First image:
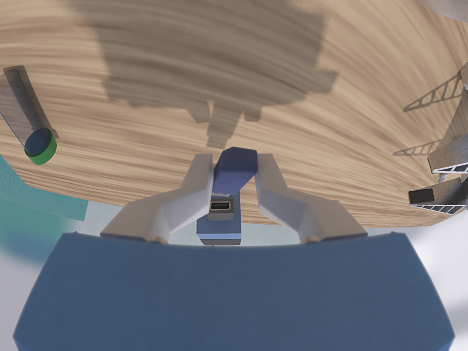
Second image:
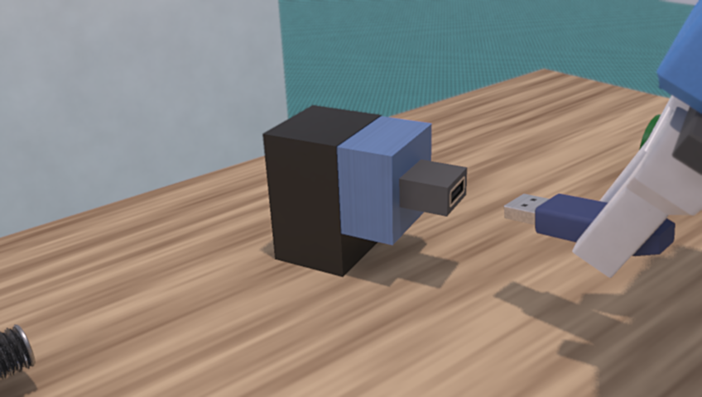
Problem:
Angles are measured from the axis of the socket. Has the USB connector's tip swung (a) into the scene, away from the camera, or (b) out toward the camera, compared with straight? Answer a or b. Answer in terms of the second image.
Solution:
a
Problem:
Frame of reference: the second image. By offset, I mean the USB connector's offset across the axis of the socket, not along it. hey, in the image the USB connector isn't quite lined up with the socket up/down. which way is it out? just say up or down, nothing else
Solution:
down
